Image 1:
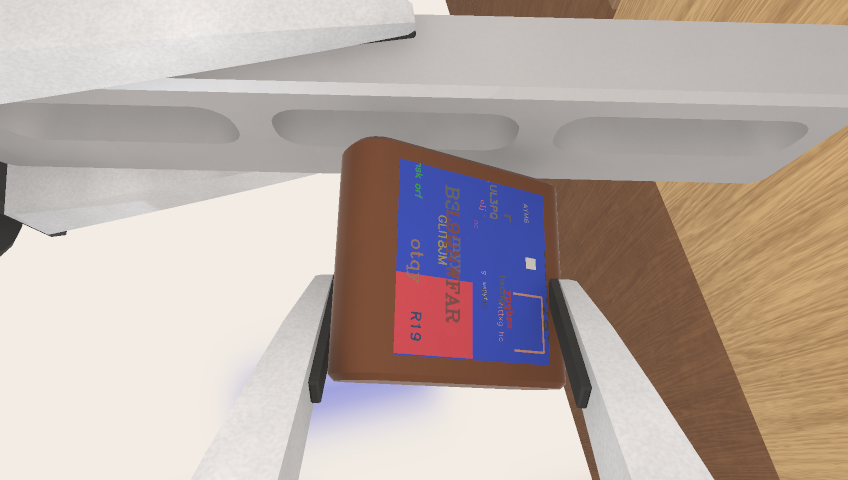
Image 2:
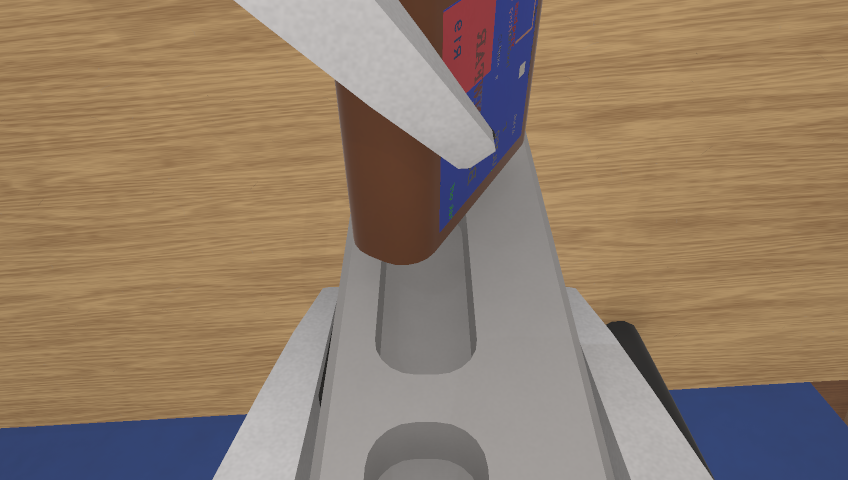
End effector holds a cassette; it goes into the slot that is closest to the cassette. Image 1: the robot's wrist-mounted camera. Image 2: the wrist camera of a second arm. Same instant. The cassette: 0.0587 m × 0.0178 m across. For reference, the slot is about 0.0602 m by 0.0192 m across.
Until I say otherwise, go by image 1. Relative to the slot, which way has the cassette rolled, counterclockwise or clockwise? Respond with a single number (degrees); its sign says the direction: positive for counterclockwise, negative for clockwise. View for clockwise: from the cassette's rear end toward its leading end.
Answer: -30

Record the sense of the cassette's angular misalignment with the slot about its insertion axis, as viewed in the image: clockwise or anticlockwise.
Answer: clockwise

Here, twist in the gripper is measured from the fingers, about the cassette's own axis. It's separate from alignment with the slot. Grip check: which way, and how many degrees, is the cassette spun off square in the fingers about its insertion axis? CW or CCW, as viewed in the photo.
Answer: CW 30°

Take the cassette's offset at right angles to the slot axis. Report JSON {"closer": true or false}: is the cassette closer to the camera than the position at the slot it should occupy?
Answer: {"closer": false}

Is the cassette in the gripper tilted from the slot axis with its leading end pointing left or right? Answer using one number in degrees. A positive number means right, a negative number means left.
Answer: 0

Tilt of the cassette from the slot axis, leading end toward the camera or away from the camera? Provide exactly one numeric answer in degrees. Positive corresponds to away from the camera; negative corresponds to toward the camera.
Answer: 0
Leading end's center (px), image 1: (455, 171)
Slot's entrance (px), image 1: (395, 131)
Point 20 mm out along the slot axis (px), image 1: (392, 207)
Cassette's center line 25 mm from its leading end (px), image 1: (455, 268)
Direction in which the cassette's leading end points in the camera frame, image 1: [0.02, -0.96, 0.29]
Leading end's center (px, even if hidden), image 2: (447, 185)
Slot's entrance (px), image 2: (425, 257)
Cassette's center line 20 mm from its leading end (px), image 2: (450, 106)
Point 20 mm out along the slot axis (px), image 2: (425, 183)
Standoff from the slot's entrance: 8.2 mm
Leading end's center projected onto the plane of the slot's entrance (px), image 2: (446, 213)
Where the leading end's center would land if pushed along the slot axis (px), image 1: (456, 141)
